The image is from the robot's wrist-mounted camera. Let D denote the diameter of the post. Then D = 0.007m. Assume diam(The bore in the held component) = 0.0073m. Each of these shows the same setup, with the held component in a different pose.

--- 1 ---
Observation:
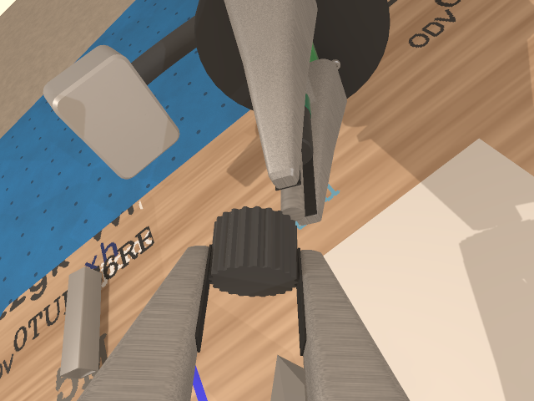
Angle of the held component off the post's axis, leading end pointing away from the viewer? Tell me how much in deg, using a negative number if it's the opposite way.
-6
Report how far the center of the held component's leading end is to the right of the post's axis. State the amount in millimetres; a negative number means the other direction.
-11
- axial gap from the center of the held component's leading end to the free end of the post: 5 mm

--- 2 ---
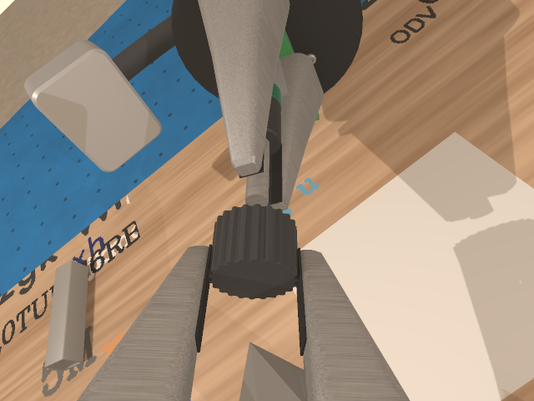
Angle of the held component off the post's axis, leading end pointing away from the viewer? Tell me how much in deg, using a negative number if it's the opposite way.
0
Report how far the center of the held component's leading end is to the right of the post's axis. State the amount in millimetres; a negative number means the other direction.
0
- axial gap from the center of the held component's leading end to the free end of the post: 9 mm

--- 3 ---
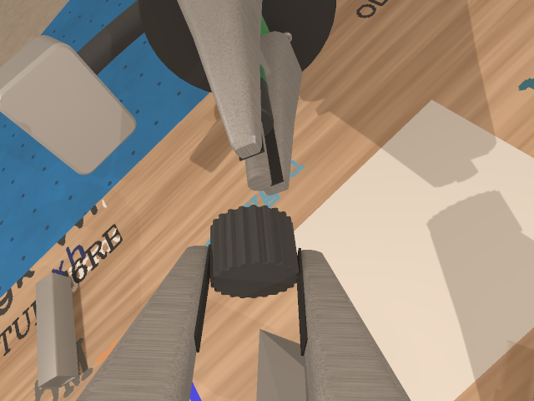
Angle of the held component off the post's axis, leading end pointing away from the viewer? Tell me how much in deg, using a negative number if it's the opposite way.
-2
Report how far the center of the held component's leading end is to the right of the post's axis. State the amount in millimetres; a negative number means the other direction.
-4
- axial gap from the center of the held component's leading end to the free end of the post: 11 mm

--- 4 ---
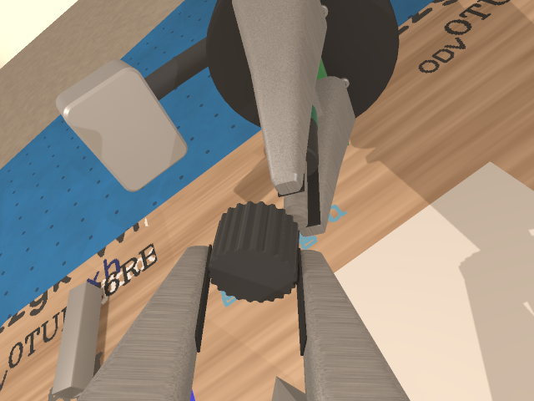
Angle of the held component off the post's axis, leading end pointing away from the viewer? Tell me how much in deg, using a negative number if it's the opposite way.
5
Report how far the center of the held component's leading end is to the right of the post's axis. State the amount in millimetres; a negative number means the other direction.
-10
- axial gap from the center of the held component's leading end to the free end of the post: 1 mm

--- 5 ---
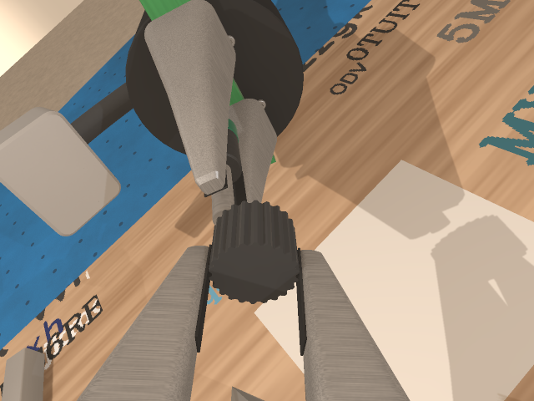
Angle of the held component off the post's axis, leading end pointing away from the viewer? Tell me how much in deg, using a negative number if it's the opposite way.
3
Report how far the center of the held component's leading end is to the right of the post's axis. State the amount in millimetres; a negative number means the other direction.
8
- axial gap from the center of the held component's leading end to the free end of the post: 6 mm

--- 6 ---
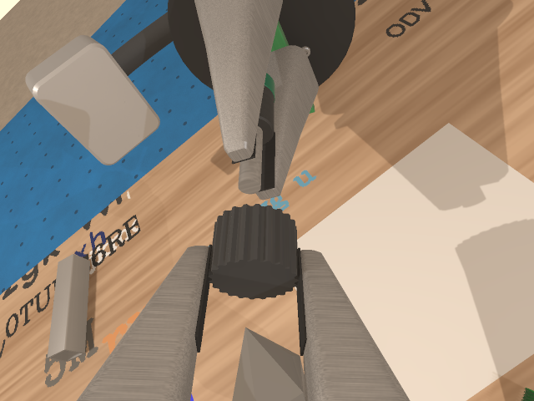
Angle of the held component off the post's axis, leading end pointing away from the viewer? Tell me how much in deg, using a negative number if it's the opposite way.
0
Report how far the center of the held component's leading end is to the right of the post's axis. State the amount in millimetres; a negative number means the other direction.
2
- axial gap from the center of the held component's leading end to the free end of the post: 15 mm

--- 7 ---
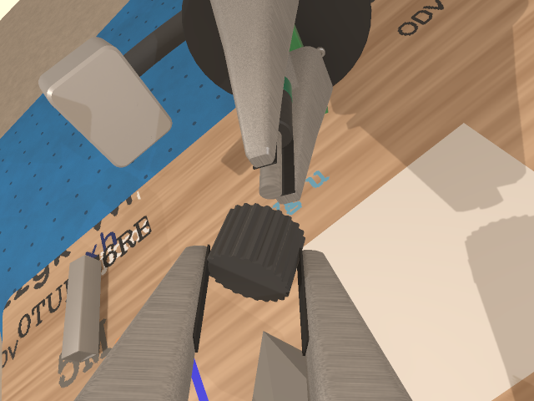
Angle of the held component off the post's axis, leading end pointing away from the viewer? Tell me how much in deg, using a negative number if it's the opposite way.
0
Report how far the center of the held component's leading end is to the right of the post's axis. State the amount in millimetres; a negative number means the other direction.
-1
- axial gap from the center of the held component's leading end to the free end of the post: 13 mm

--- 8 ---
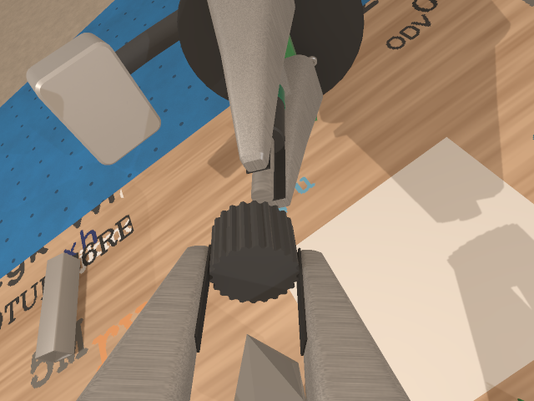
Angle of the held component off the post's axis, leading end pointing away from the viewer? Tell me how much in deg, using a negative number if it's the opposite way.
12
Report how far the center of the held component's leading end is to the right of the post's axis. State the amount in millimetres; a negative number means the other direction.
-2
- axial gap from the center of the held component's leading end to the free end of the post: 13 mm
